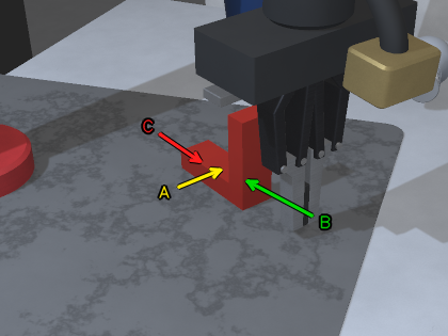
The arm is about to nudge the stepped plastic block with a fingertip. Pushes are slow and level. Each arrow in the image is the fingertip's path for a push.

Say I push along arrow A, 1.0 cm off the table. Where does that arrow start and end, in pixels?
From [178, 186] to [220, 169]

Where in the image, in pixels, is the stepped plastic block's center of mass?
[235, 163]

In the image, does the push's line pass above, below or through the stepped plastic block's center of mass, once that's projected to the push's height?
Above it

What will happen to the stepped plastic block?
It slides, and turns clockwise by about 35° (seen from above).
